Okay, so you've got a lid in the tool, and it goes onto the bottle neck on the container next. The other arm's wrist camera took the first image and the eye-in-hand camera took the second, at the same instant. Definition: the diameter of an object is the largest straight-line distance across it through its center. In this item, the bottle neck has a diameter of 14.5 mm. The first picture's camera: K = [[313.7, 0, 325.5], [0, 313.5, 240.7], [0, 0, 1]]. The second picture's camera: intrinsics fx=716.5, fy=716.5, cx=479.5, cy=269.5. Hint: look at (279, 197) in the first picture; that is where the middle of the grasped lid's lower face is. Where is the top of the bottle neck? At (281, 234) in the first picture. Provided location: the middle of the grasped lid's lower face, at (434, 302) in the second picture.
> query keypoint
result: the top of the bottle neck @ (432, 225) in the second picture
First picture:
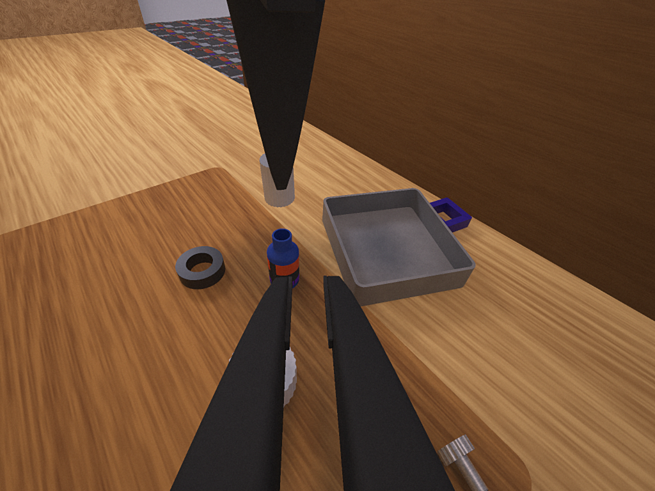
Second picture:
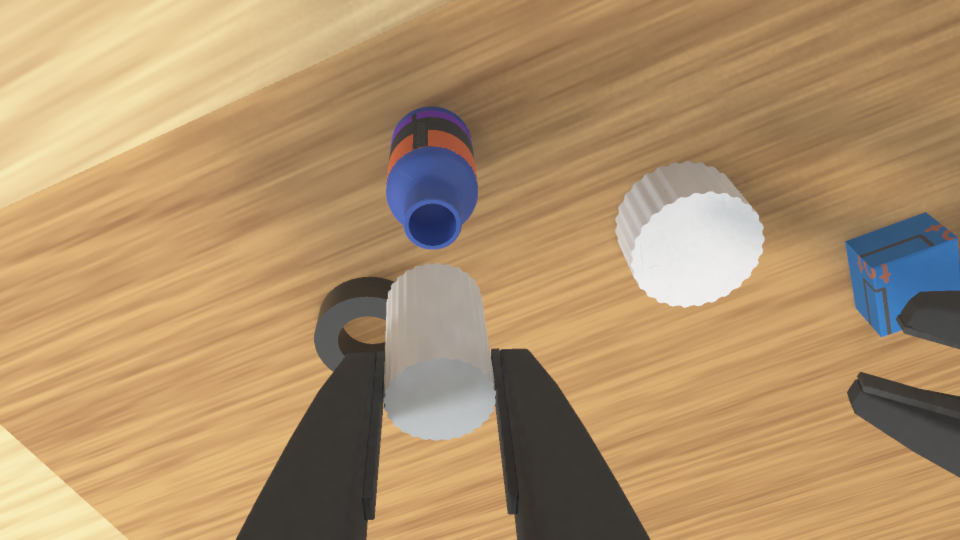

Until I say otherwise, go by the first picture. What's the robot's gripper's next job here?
It's lined up and straight, so guide it straight on.
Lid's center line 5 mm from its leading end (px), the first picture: (279, 191)
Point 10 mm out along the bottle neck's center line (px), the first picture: (281, 224)
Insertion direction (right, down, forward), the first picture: [-0.05, 0.71, 0.70]
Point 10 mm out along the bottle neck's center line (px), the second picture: (432, 245)
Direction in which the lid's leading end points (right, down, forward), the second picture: [-0.09, -0.55, 0.83]
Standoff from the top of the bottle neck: 34 mm
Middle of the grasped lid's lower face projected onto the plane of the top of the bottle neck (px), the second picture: (433, 224)
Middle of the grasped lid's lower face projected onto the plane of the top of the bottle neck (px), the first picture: (282, 235)

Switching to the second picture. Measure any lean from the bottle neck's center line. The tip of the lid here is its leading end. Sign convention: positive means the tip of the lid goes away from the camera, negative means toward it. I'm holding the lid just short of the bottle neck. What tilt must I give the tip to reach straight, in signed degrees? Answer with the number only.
2
